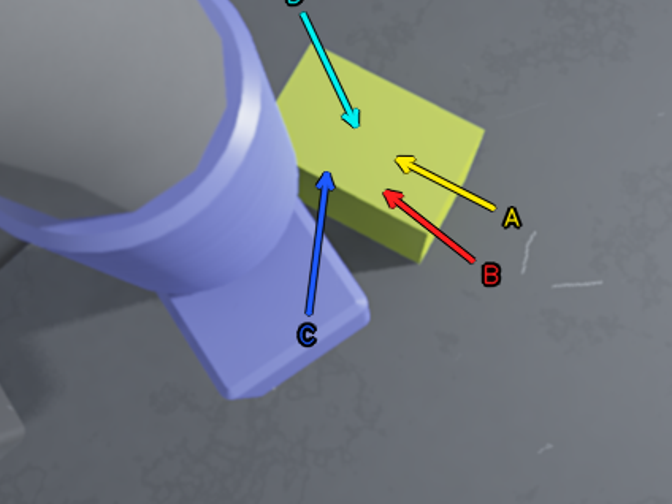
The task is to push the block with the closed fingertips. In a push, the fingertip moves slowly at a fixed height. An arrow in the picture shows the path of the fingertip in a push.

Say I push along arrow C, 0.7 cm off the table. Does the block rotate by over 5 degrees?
Yes
